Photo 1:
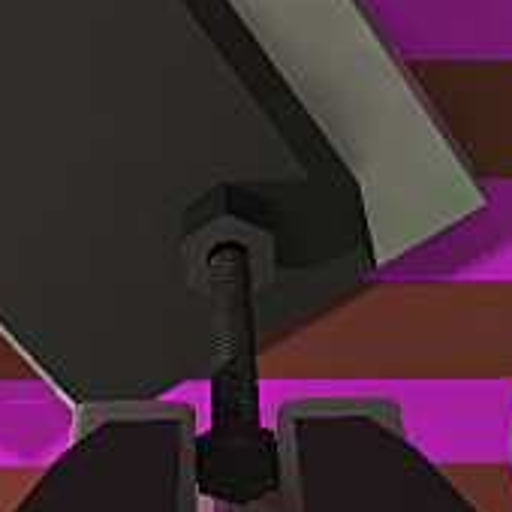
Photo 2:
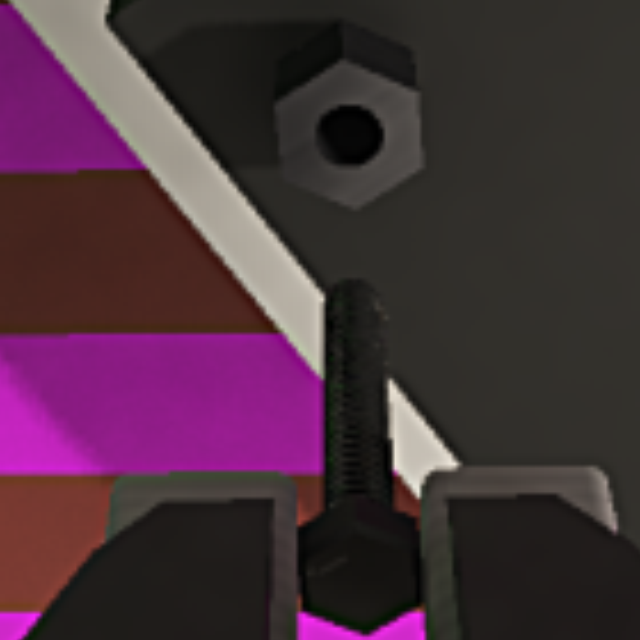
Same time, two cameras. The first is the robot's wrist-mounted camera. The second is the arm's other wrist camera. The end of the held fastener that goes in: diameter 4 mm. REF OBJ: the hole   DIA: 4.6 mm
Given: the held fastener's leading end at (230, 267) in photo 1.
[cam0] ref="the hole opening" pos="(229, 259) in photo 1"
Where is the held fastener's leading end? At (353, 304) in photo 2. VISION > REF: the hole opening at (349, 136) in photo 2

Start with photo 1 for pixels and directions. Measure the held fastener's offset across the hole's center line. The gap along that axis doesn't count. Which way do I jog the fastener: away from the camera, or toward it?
away

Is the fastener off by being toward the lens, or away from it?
Toward the lens, 6.1 mm.
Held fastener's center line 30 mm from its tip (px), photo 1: (237, 470)
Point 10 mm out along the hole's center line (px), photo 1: (230, 309)
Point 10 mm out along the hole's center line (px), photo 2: (351, 202)
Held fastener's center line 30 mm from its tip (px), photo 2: (360, 576)
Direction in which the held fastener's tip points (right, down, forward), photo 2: [0.00, -0.48, 0.88]
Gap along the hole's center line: 12.3 mm
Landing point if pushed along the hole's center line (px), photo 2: (350, 218)
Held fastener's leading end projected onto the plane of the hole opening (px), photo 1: (228, 208)
